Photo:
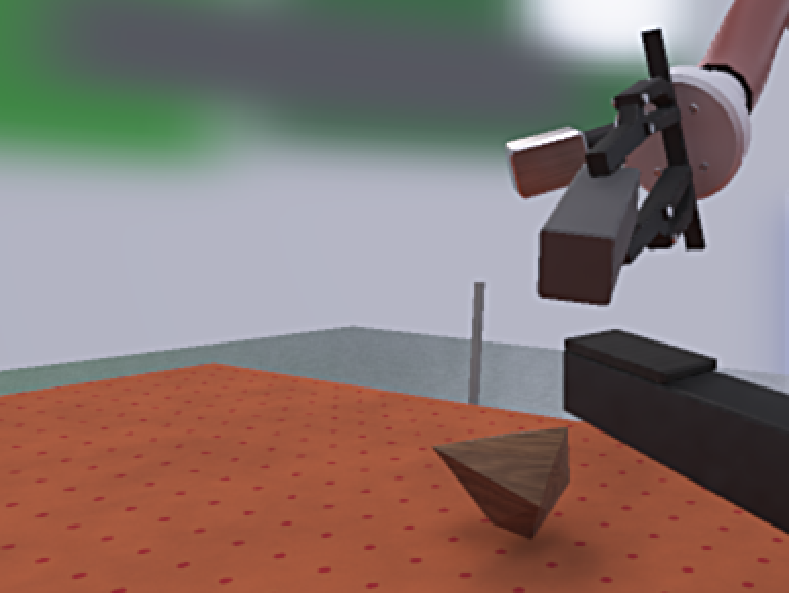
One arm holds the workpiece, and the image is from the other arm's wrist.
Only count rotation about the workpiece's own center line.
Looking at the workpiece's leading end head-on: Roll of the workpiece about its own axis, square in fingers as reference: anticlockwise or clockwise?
clockwise
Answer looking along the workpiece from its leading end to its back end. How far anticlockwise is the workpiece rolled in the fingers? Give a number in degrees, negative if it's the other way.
-16
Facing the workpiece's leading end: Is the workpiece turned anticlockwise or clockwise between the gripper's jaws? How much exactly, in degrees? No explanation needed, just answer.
clockwise, 16°
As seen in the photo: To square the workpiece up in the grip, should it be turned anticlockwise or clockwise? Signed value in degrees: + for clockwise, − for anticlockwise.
-16
